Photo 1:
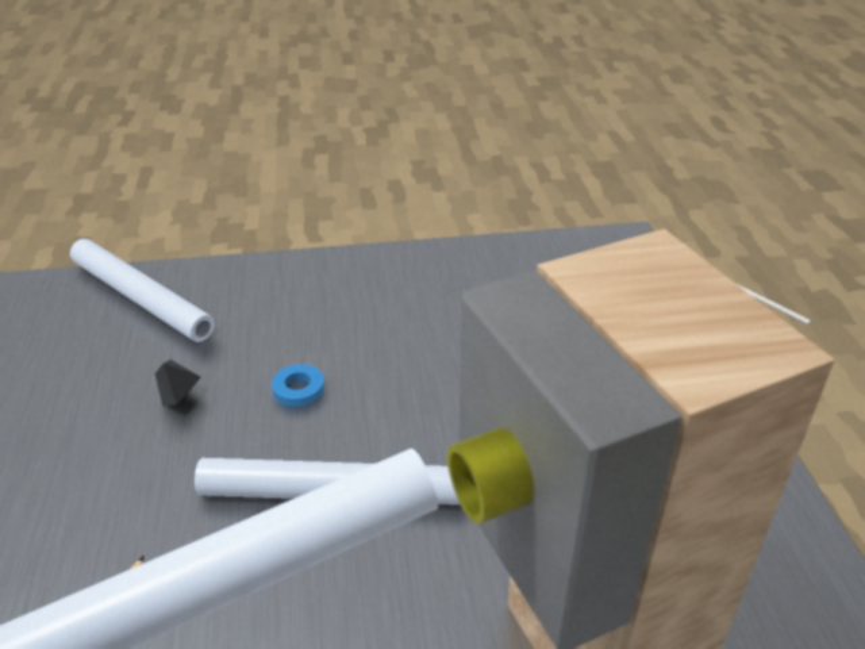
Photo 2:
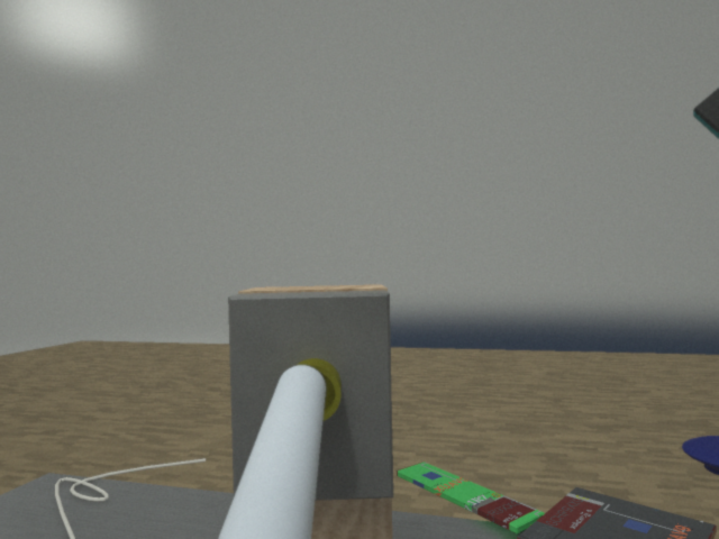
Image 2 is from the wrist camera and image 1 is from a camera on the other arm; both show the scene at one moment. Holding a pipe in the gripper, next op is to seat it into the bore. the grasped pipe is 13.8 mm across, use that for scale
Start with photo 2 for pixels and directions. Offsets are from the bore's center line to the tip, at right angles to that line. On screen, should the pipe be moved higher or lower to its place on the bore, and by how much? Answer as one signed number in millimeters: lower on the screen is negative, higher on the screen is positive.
-4.0 mm
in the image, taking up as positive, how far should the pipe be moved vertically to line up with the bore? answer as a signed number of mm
-4.0 mm
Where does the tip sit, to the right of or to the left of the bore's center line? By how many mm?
2.2 mm left
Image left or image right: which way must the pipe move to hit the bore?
Image right
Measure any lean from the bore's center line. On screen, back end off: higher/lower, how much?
Lower, 6°
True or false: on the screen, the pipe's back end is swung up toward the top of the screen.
False
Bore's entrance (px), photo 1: [464, 484]
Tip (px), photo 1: [423, 478]
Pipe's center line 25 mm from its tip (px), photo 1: [314, 527]
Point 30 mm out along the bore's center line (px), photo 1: [335, 532]
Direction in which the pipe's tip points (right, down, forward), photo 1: [0.90, -0.35, 0.27]
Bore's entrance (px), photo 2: [311, 394]
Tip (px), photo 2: [301, 388]
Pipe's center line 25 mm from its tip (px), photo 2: [293, 423]
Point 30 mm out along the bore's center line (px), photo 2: [302, 424]
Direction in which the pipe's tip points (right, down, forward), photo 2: [-0.04, -0.12, 0.99]
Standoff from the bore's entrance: 8.9 mm
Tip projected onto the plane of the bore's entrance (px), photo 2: [304, 381]
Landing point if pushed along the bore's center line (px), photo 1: [460, 465]
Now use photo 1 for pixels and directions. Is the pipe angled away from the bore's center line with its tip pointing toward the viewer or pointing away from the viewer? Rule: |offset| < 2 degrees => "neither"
Toward
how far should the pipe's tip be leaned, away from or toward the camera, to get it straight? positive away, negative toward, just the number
+4°
